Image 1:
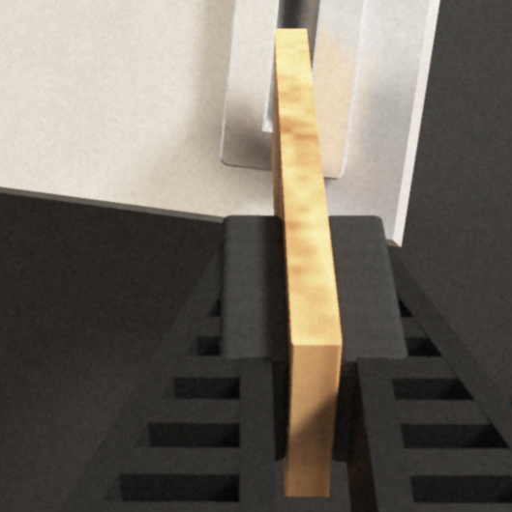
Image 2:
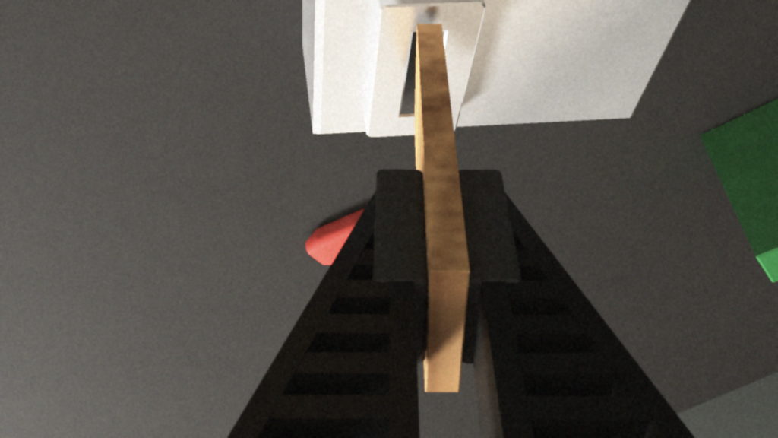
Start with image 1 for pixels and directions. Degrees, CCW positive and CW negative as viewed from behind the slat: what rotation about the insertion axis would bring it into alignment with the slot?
-4°
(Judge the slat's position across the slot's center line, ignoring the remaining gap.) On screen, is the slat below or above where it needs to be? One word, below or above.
below
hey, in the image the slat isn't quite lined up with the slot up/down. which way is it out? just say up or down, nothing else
down
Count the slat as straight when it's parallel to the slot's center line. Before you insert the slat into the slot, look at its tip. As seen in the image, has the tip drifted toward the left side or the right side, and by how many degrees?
The left side, 8 degrees
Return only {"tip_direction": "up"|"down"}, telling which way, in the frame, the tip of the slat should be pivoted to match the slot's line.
{"tip_direction": "down"}
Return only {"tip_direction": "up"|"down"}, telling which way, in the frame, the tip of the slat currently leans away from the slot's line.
{"tip_direction": "up"}
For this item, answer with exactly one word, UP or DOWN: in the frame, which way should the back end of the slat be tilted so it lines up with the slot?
UP
